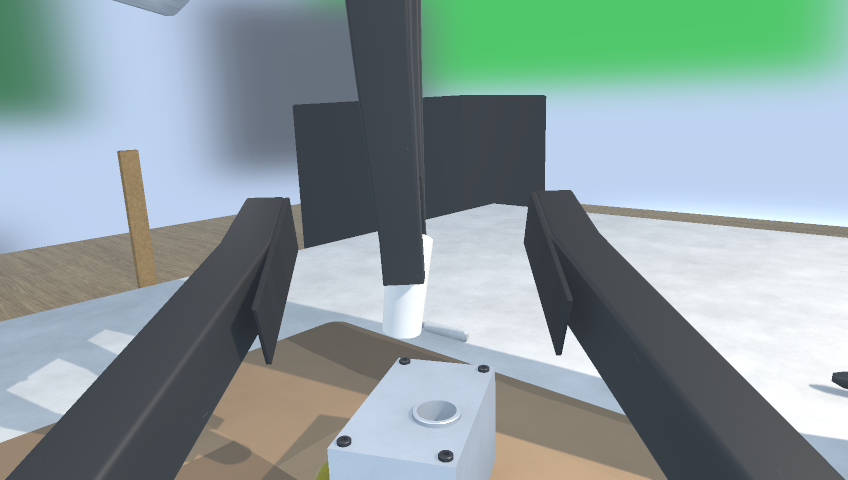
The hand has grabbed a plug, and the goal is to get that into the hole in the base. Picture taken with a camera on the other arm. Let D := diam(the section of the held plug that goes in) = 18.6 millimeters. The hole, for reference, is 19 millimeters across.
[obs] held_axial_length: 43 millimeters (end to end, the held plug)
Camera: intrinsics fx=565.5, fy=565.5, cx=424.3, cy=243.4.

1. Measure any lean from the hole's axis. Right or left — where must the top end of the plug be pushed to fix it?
It must be pushed to the left.
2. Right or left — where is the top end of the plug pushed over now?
It is pushed over to the right.
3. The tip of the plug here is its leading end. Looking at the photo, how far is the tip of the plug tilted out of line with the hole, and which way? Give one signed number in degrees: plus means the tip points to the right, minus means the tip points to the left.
-7°
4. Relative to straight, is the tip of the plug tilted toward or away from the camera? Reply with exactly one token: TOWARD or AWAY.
AWAY
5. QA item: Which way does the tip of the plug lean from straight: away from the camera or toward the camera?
The tip leans 5° away from the camera.
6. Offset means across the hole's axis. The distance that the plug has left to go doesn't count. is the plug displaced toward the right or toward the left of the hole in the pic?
toward the left
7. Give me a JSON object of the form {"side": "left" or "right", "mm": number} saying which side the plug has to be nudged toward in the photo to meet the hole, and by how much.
{"side": "right", "mm": 15}
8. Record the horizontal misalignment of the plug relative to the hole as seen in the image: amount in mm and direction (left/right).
15 mm left
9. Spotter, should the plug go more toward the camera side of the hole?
No
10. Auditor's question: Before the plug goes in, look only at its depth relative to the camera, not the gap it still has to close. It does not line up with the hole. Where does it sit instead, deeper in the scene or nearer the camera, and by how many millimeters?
Nearer the camera, 4 mm
